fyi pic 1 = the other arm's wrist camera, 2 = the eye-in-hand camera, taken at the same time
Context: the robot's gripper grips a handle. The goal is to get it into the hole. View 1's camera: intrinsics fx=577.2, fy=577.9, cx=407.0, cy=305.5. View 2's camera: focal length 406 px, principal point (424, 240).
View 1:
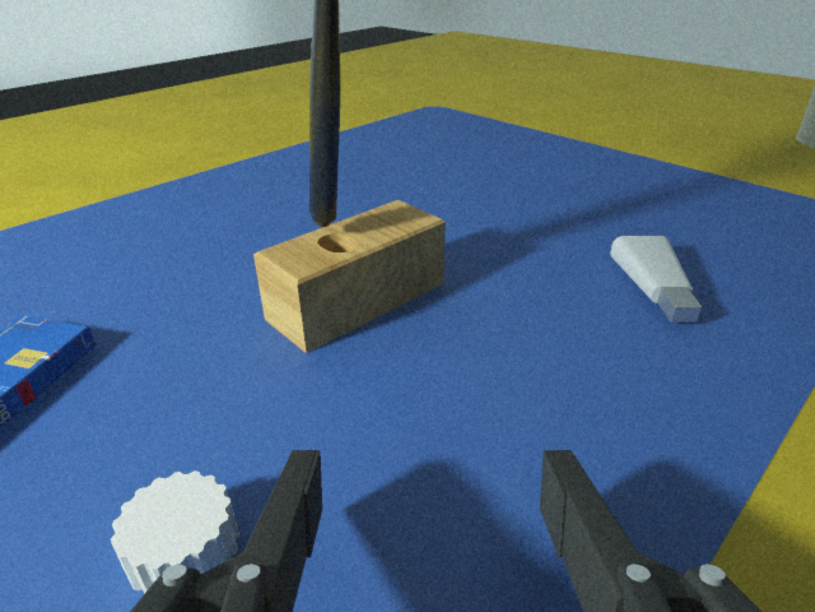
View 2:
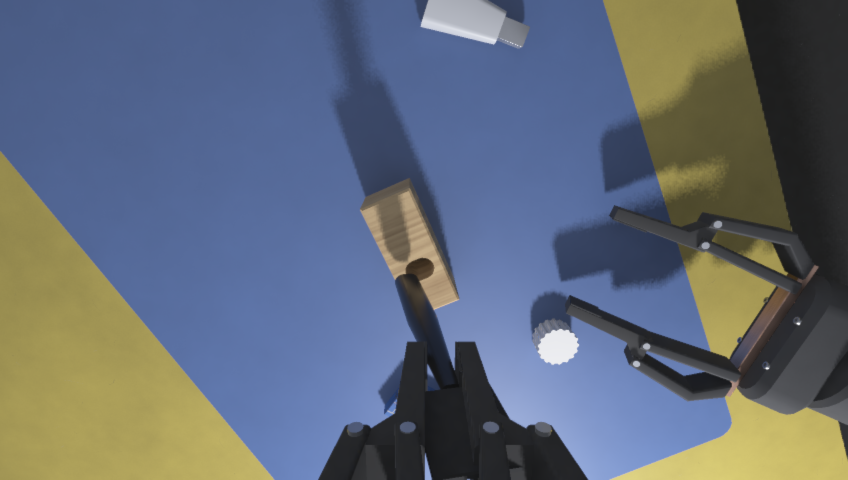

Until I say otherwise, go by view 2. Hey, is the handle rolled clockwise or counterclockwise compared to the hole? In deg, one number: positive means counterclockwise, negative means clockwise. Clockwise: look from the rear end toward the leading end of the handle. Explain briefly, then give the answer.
Across its leading end, its midline runs from (399, 280) to (413, 279)
Matched to the hole, that would run from (399, 283) to (412, 276)
So it's rolled about 23° clockwise
=> -23

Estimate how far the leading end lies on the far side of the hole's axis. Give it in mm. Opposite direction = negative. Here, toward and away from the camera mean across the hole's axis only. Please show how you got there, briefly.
View 2: leading end at (406, 279), hole at (419, 269)
View 1: leading end at (322, 221), hole at (337, 242)
Let g be the gap along the axis, d the offset away from view 2's camera, and s the offset to the right in view 2
s ≈ -9.3 mm
In view 2 it looks 6.2 mm out along the axis: 0.39 g + 0.92 d + 0.04 s = 6.2
In view 1 it looks 10.3 mm out along the axis: 0.89 g - 0.09 d - 0.45 s = 10.3
Solving: g = 7.3 mm, d = 4.1 mm
=> 4.1

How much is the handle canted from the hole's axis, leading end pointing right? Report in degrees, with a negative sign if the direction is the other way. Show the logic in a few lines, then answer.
Leading end at (406, 279)
50 mm back along its center line: (418, 311)
If it were straight, that would be at (405, 317)
The difference has a component of 13.6 px right
At about 1.83 px/mm, that's 13.6 / 1.83 = 7.4 mm
Its rear end leans asin(7.4 / 50) = 9° that way, so its leading end points left
=> -9

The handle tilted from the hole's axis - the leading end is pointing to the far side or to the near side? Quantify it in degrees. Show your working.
Leading end at (406, 279)
50 mm back along its center line: (418, 311)
If it were straight, that would be at (405, 317)
The difference has a component of 5.7 px to the near side
At about 1.63 px/mm, that's 5.7 / 1.63 = 3.5 mm
Its rear end leans asin(3.5 / 50) = 4° that way, so its leading end points to the far side
=> Far side, 4°

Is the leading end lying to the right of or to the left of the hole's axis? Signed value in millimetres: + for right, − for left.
-9.3

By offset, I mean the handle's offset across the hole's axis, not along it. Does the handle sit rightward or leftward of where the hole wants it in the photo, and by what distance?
Leftward, 9.3 mm
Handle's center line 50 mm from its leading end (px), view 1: (324, 116)
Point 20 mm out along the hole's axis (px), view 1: (334, 202)
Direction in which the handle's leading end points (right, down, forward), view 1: [-0.11, 0.75, 0.65]
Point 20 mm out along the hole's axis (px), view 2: (420, 282)
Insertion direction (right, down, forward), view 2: [-0.03, -0.32, 0.95]
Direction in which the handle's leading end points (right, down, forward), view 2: [-0.18, -0.25, 0.95]
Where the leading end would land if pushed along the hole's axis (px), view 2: (406, 275)
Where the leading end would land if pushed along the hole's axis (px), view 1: (324, 235)
